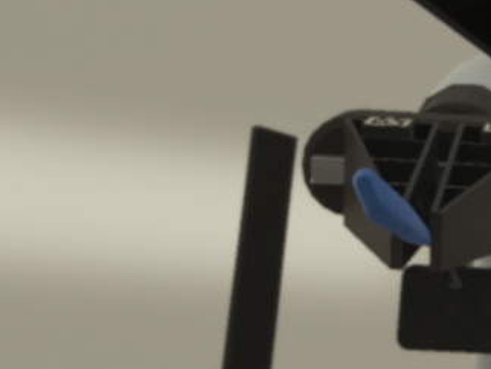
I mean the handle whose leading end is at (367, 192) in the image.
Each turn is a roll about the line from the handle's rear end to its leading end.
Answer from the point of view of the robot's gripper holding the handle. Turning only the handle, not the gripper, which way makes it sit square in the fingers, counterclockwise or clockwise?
counterclockwise
